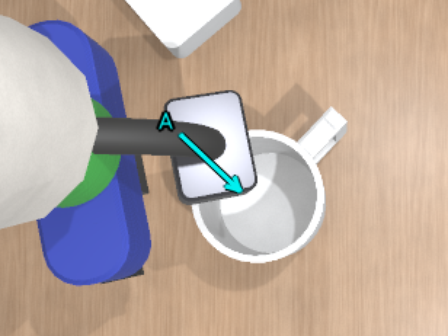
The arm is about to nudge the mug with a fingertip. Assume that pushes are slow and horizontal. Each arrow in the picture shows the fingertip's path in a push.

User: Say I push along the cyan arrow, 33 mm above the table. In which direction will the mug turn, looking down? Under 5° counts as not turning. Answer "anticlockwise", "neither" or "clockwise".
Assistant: anticlockwise
